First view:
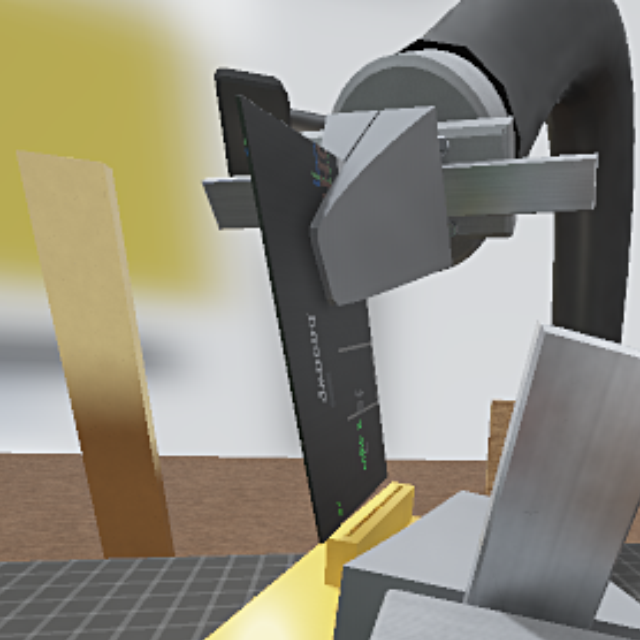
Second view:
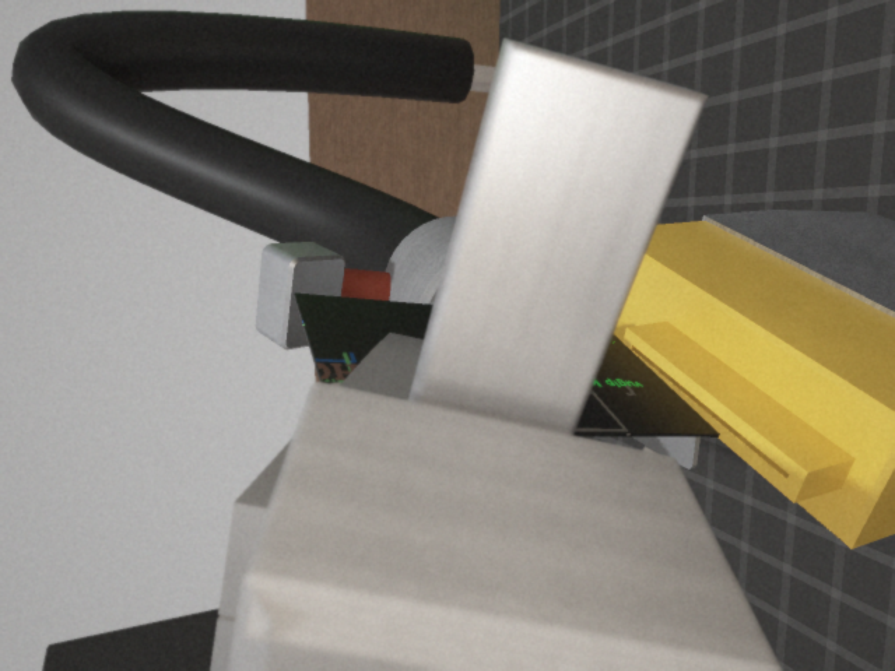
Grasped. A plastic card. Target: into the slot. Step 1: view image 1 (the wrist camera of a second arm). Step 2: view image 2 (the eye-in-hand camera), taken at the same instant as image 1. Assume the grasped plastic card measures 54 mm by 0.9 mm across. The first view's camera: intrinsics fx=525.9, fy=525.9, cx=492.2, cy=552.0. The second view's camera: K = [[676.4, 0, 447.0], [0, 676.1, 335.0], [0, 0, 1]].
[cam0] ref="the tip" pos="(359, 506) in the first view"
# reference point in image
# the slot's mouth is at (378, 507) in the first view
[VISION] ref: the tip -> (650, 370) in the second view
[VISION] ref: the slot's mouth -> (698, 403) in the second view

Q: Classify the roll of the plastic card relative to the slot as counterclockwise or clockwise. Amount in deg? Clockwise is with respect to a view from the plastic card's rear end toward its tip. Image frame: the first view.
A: 0°

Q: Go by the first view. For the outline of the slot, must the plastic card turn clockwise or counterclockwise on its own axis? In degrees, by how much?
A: 0°

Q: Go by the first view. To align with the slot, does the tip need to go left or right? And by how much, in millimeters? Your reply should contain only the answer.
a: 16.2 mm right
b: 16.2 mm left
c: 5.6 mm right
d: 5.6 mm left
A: c

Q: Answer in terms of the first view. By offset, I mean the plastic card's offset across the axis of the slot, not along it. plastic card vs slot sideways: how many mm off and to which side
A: 5.6 mm, left

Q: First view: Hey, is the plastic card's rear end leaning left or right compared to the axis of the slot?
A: left

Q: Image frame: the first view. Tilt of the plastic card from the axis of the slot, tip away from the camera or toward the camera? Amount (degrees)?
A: 1° away

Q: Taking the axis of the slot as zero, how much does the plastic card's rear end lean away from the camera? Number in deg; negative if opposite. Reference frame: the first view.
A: -1

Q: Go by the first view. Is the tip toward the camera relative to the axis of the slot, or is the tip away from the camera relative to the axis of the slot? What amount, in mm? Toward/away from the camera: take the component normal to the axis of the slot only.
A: 12.5 mm toward

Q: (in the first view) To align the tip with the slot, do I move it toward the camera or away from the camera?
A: away
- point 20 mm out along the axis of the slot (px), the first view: (383, 444)
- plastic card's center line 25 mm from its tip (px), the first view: (346, 418)
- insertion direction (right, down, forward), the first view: [-0.16, 0.91, 0.38]
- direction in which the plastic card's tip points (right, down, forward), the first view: [0.03, 0.90, 0.43]
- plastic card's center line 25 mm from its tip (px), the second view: (567, 366)
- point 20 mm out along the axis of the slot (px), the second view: (630, 417)
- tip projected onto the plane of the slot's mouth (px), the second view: (664, 368)
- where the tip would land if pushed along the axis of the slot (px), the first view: (358, 519)

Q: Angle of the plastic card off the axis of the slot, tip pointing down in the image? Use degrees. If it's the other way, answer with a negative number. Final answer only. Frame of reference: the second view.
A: 11

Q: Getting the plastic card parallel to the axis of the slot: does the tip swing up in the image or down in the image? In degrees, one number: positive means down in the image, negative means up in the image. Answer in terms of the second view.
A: -11
